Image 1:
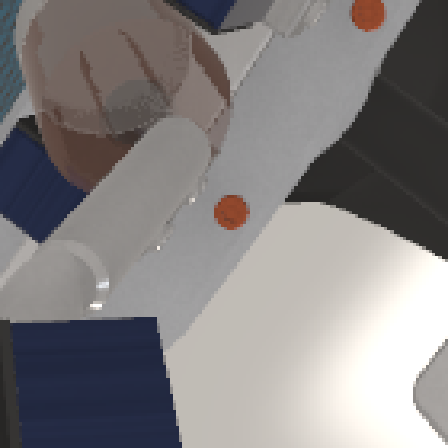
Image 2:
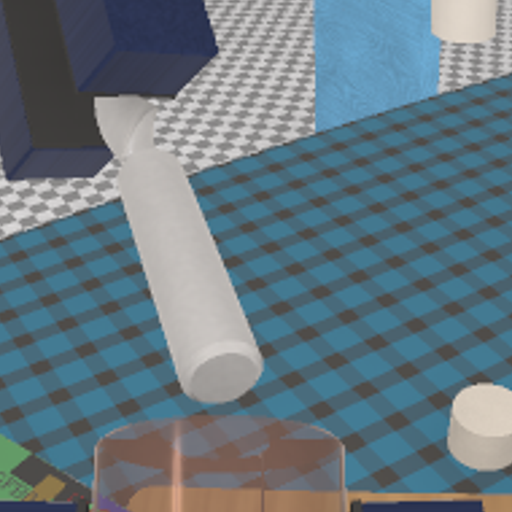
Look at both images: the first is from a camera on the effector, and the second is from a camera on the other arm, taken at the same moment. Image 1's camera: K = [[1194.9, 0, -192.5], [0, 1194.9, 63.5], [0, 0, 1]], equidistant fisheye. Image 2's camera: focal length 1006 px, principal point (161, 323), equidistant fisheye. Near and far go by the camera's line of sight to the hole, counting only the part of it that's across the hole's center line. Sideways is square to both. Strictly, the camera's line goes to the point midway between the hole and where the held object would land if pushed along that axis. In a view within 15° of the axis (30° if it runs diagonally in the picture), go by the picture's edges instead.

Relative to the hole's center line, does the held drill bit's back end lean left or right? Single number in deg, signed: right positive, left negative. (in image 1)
-25
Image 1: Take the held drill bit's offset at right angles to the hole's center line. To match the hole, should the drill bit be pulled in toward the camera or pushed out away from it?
Pulled in
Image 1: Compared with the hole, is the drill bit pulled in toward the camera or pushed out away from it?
Pushed out
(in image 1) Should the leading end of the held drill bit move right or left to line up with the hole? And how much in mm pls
left, 2.0 mm
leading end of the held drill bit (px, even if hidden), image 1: (179, 146)
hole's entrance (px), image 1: (138, 114)
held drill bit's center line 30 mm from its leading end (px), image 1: (50, 299)
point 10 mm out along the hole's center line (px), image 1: (161, 159)
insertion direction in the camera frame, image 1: [0.06, -0.34, 0.94]
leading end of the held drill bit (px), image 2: (223, 378)
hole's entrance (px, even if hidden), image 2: (219, 447)
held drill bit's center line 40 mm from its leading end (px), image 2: (124, 108)
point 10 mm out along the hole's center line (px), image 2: (219, 320)
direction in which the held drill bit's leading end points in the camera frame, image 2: [0.21, 0.65, -0.73]
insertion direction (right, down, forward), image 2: [-0.02, 0.93, -0.36]
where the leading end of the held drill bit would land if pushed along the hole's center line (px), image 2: (224, 435)
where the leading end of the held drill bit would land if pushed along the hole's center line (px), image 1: (169, 128)
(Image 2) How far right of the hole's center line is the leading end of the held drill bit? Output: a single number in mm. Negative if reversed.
0.3
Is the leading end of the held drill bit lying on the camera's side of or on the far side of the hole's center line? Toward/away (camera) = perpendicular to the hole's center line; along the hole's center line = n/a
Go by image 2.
camera's side
